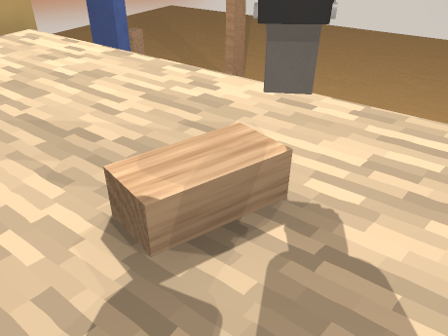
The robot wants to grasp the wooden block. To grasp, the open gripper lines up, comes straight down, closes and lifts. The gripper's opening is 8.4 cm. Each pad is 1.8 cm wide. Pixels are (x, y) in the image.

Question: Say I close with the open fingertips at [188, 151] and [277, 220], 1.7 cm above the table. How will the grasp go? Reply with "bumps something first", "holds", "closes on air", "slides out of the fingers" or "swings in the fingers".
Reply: holds
